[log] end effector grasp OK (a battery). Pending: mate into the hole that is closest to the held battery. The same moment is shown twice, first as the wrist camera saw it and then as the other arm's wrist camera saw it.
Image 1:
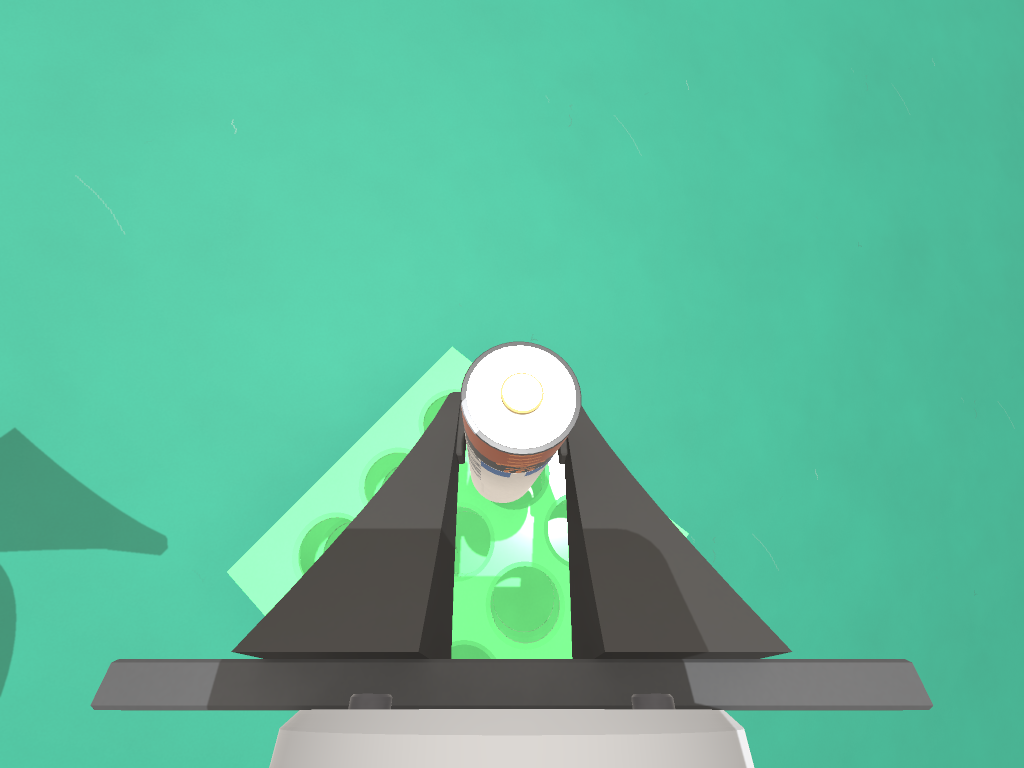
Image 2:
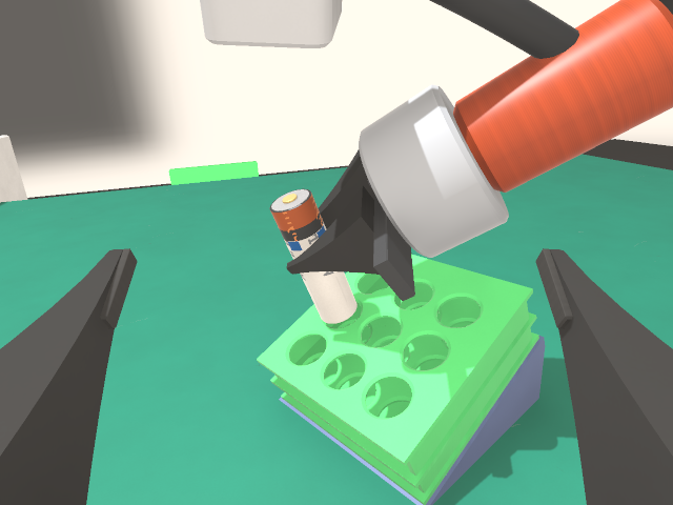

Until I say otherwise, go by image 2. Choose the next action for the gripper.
Swing the battery's rear end 3.7 deg towards the camera, pivoting on its leading end. Shift the battery 1.3 mm right and 3.6 mm away from the camera. Then guide it straight in.
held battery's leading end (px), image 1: (502, 470)
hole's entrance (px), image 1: (514, 472)
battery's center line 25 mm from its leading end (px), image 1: (506, 453)
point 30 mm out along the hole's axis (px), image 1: (514, 453)
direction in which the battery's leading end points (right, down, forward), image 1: [-0.07, 0.35, 0.93]
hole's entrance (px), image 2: (342, 312)
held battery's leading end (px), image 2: (338, 310)
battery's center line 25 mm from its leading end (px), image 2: (323, 274)
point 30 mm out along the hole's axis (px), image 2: (323, 272)
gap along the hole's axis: 5.0 mm
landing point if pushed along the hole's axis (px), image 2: (341, 316)
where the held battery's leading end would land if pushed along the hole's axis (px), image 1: (502, 473)
